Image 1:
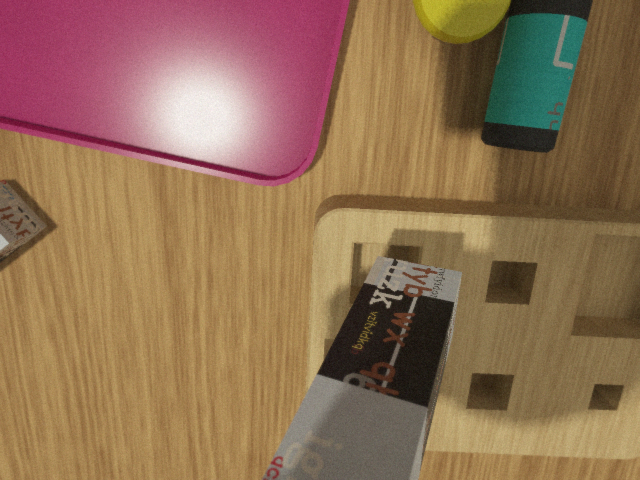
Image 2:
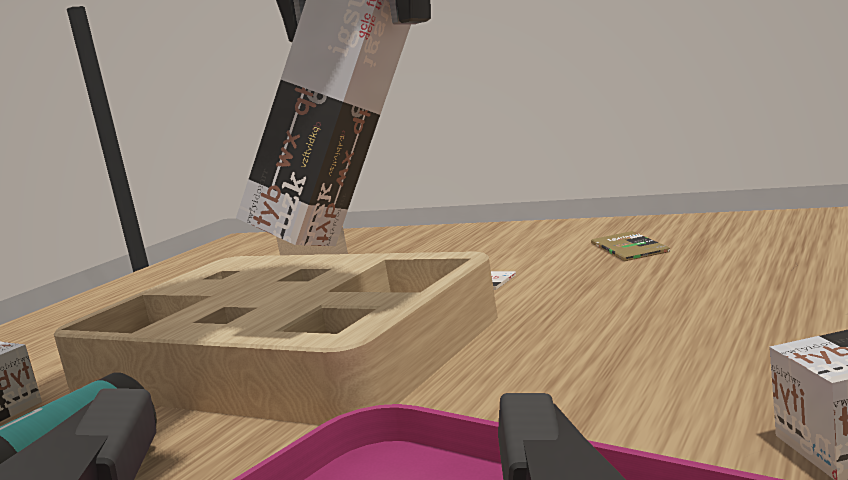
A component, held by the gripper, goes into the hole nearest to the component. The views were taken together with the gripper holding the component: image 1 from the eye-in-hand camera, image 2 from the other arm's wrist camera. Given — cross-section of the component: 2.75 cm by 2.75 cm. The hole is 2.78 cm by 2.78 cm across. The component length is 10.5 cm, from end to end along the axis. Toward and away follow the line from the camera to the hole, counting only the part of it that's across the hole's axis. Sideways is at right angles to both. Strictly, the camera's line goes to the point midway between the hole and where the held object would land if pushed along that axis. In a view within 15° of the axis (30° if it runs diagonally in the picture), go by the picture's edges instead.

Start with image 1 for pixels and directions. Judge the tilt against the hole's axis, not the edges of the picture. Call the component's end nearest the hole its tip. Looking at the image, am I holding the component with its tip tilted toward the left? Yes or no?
No
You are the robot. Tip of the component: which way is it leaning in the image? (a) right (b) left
a
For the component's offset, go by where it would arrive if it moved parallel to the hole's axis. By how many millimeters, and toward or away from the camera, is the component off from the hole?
4.6 mm toward the camera.
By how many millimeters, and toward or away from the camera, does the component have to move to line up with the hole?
4.6 mm away from the camera.
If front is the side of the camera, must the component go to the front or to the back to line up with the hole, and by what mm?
To the back, 4.6 mm.
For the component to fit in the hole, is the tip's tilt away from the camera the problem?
No
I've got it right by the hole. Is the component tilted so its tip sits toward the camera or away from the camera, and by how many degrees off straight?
Tip toward the camera, 6.7°
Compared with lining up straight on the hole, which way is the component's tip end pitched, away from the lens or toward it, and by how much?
Toward the lens, 6.7°
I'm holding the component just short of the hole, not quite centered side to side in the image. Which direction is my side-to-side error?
Rightward.
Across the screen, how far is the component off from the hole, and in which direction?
8.1 mm to the right
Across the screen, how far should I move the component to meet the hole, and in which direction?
8.1 mm to the left
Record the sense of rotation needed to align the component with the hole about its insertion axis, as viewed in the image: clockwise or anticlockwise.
clockwise
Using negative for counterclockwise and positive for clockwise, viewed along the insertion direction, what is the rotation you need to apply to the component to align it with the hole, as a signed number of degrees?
+3.2°
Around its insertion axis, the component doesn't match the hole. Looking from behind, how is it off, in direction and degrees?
Counter-clockwise by 3.2°
